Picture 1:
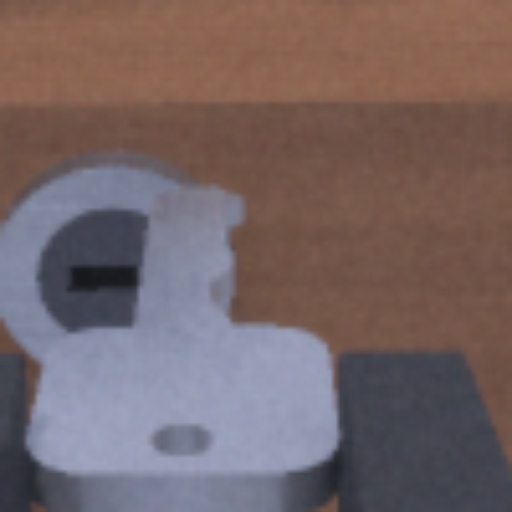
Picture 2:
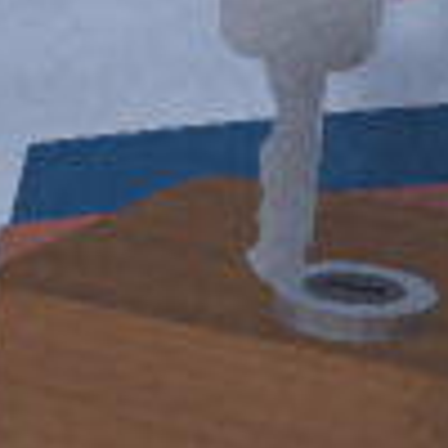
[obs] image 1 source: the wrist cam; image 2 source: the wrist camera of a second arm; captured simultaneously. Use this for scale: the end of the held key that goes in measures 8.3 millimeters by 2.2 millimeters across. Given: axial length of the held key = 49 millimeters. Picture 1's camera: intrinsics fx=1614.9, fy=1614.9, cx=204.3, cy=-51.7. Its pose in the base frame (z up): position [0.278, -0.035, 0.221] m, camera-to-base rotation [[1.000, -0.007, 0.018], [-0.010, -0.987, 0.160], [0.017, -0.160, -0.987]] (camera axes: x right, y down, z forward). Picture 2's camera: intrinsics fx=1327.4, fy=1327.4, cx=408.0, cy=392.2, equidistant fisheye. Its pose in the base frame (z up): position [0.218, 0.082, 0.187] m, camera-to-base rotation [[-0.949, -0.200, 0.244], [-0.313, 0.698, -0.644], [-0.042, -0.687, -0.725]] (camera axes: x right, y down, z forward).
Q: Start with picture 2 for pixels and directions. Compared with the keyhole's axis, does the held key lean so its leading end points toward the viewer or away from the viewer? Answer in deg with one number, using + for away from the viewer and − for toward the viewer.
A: 4

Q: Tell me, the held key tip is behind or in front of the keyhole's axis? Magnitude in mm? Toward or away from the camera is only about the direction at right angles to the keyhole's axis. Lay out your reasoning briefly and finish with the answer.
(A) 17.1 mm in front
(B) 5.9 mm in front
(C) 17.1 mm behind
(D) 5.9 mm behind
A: Picture 2: leading end at (275, 281), keyhole at (354, 287)
Picture 1: leading end at (198, 196), keyhole at (113, 277)
Let g be the gap along the axis, d the offset away from picture 2's camera, and s the offset to the right in picture 2
s ≈ -10.6 mm
In picture 2 it looks 0.0 mm out along the axis: 0.95 g + 0.31 d + 0.01 s = 0.0
In picture 1 it looks -7.7 mm out along the axis: 0.46 g + 0.8 d + 0.37 s = -7.7
Solving: g = 2.0 mm, d = -5.9 mm
Final answer: B

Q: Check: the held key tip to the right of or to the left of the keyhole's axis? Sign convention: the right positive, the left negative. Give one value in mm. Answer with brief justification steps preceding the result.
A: Leading end at (275, 281), keyhole at (354, 287)
Gap along the axis ≈ 2.0 mm
Pushed straight in, it lands at (274, 295)
Its miss has a component of 79.6 px to the left
Scale that way ≈ 7.5 px/mm
Offset = 79.6 / 7.5 = 10.6 mm
Final answer: -10.6
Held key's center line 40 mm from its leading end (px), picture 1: (185, 420)
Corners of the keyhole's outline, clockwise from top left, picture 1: (66, 266), (159, 265), (159, 289), (67, 290)
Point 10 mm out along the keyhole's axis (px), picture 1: (109, 331)
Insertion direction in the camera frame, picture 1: [-0.02, -0.28, 0.96]
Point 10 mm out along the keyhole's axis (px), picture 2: (360, 216)
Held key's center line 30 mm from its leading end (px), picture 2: (294, 56)
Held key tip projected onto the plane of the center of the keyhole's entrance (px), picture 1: (198, 187)
